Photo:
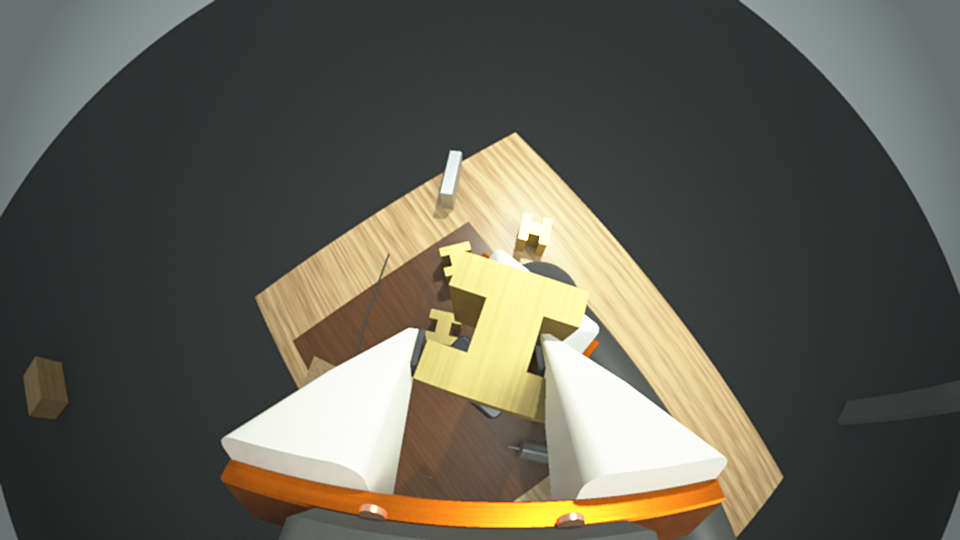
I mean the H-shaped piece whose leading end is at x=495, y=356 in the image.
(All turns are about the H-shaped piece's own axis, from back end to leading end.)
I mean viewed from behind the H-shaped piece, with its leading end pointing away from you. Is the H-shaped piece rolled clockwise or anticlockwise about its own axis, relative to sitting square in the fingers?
Clockwise
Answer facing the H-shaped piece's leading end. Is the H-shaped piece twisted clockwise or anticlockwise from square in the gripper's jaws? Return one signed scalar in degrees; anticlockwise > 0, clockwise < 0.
17
